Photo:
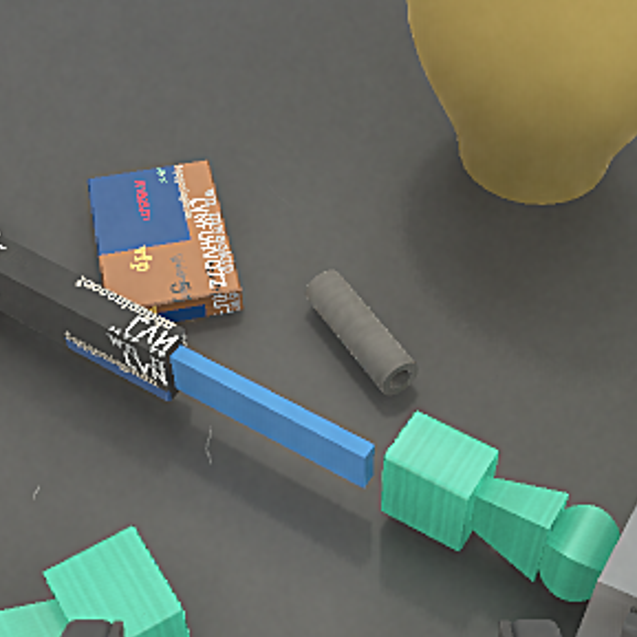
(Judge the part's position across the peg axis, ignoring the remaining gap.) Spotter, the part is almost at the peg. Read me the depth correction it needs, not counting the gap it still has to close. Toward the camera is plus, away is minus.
+4 mm
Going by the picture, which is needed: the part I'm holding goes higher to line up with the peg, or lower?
lower
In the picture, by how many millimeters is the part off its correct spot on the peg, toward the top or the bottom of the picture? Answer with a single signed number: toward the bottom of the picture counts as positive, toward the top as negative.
-4 mm
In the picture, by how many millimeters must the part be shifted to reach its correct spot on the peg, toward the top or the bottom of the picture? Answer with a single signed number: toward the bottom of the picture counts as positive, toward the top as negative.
+4 mm
